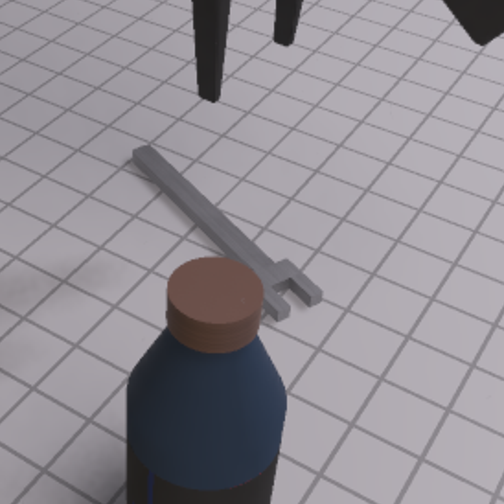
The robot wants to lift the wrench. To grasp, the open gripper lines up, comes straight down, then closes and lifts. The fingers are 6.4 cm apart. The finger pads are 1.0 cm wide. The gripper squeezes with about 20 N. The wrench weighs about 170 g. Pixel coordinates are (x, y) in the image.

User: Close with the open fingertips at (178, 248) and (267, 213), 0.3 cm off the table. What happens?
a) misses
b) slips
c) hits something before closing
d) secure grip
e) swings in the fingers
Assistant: d
